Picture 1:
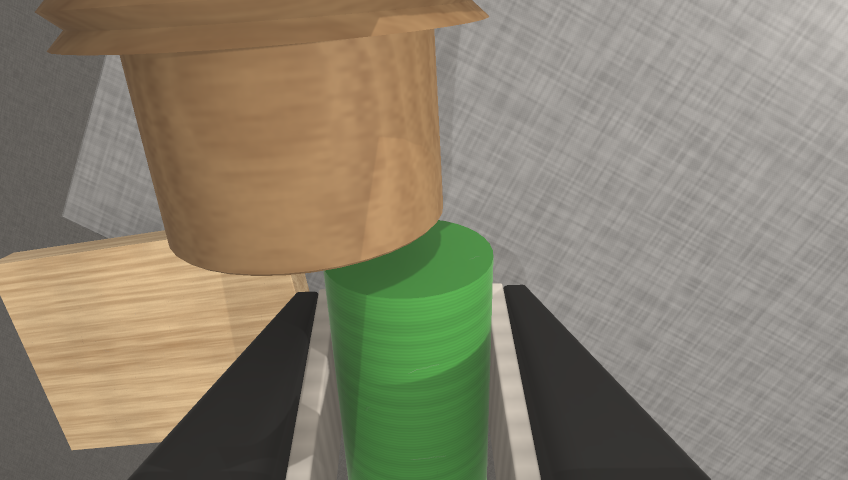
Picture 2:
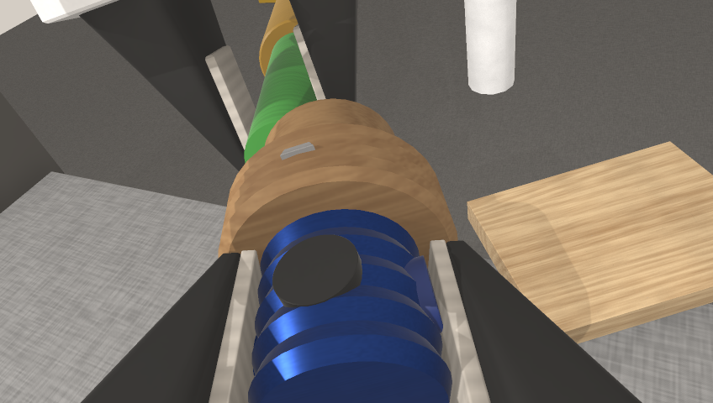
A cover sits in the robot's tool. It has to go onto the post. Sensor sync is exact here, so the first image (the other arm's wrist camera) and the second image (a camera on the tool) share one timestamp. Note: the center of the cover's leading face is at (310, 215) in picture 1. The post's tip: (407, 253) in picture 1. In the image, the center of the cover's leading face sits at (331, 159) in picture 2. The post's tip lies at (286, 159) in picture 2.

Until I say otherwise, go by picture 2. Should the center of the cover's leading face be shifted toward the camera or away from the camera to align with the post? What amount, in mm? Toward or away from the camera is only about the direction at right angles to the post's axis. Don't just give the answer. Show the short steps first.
Picture 2: leading end at (331, 159), post at (286, 159)
Picture 1: leading end at (310, 215), post at (407, 253)
Let g be the gap along the axis, d the offset away from picture 2's camera, and s the offset to the right in picture 2
s ≈ 9.7 mm
In picture 2 it looks -1.3 mm out along the axis: 0.53 g + 0.84 d - 0.07 s = -1.3
In picture 1 it looks 4.5 mm out along the axis: 0.89 g + 0.42 d + 0.2 s = 4.5
Solving: g = 4.6 mm, d = -3.6 mm
Answer: Away, 3.6 mm
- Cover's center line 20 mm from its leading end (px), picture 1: (280, 17)
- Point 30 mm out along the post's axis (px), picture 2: (274, 250)
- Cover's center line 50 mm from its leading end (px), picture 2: (349, 369)
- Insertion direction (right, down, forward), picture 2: [-0.04, -0.60, 0.80]
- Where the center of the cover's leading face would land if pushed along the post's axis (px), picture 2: (331, 148)
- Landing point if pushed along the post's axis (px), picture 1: (315, 253)
